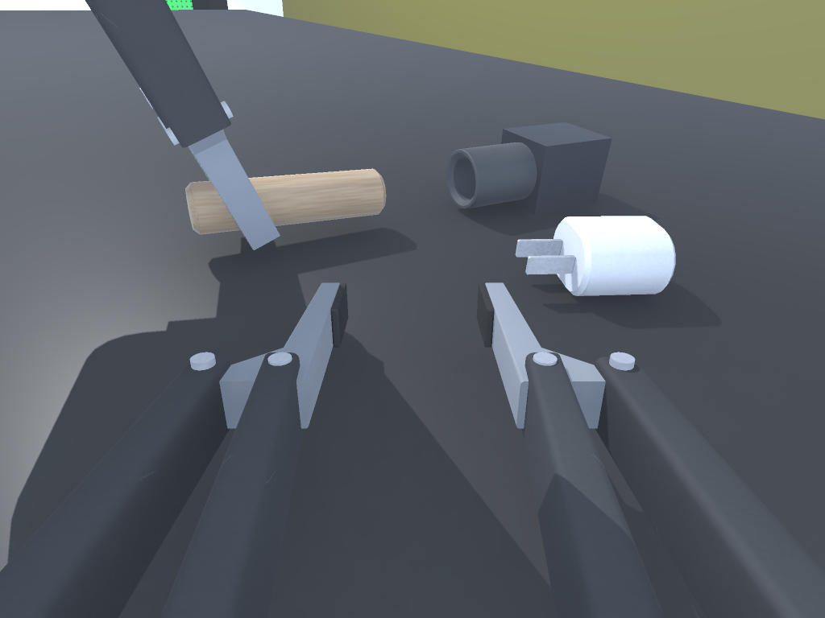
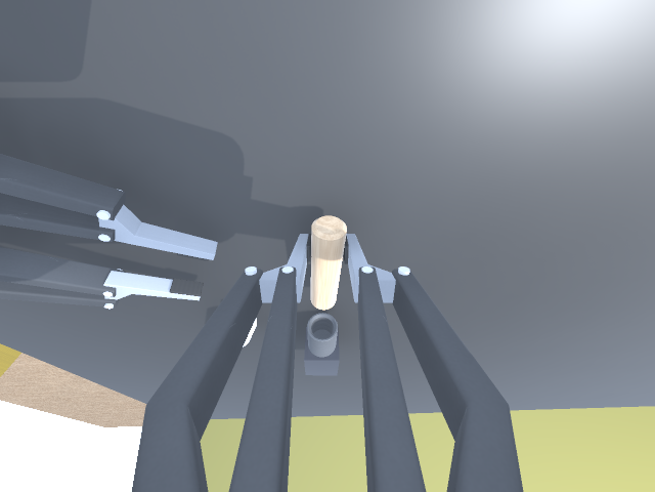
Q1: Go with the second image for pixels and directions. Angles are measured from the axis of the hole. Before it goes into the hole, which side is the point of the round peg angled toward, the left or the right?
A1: It's angled toward the left.
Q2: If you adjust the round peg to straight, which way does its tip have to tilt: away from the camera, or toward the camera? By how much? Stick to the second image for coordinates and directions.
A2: Toward the camera, 2 degrees
